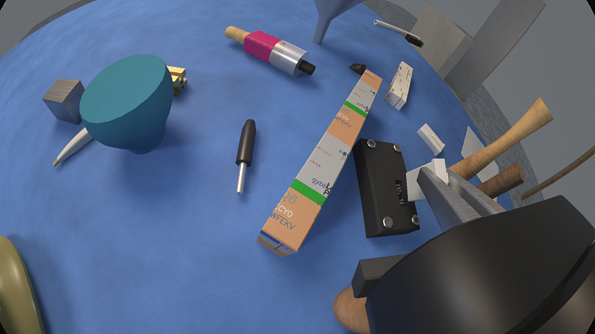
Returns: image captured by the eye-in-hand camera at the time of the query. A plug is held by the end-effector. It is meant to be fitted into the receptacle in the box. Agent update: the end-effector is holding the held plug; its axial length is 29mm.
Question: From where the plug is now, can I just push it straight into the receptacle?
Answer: Not yet. Tilt the plug's rear end 8° toward the top of the picture and 19° away from the viewer, pivoting on its tip. Then push it straight in.

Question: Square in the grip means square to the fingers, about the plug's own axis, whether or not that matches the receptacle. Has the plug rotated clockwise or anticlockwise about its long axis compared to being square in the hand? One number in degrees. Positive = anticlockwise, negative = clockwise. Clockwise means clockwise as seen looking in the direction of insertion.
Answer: 0
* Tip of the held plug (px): [411, 186]
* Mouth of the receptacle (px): [401, 192]
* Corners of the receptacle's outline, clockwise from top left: [394, 179], [402, 180], [408, 206], [400, 206]
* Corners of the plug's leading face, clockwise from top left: [405, 172], [414, 172], [416, 201], [407, 201]
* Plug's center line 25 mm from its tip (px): [436, 179]
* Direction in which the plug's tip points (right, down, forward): [0.00, 0.23, 0.97]

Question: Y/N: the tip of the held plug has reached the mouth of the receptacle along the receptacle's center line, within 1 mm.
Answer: No
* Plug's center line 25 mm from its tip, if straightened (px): [441, 167]
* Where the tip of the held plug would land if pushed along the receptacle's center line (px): [401, 192]
